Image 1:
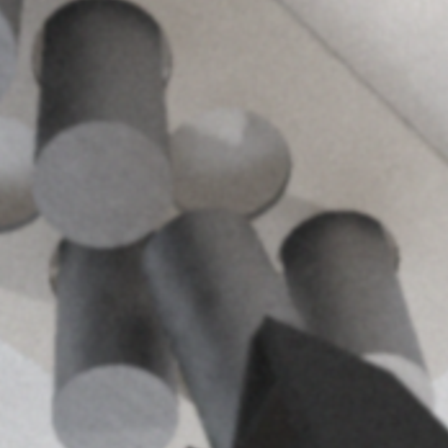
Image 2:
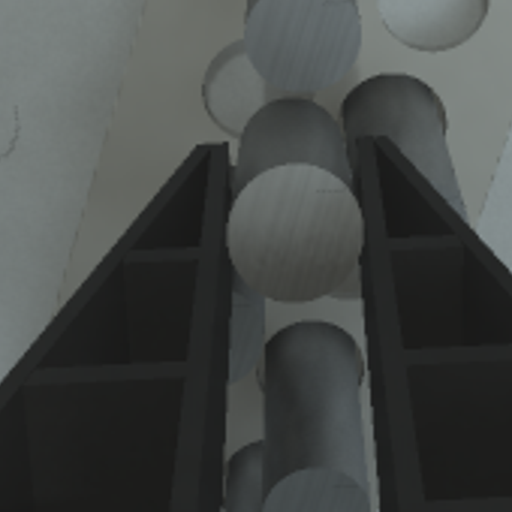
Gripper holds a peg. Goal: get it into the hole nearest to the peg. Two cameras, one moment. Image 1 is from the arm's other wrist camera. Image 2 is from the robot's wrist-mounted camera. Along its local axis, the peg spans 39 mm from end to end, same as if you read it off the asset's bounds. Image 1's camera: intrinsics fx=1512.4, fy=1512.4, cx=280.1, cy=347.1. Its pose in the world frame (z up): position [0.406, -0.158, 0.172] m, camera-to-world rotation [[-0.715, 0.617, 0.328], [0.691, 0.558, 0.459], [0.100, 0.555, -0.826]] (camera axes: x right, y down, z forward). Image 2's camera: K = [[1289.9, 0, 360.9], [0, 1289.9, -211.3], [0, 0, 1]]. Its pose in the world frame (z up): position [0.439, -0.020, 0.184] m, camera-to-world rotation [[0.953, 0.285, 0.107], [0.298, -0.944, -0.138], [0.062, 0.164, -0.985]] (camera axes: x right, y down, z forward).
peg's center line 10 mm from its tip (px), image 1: [225, 311]
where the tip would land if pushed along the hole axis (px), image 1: [194, 192]
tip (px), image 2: [291, 150]
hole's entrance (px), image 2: [258, 89]
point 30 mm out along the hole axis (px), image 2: [254, 188]
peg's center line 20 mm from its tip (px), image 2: [293, 187]
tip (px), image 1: [201, 258]
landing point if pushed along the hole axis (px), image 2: [290, 102]
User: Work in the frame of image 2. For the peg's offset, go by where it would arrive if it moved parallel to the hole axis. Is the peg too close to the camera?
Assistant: No.
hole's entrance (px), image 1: [225, 168]
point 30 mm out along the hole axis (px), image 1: [245, 300]
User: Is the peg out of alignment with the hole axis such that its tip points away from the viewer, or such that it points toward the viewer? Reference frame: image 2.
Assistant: away
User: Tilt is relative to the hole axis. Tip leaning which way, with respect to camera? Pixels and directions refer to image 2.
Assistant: Away from the camera.
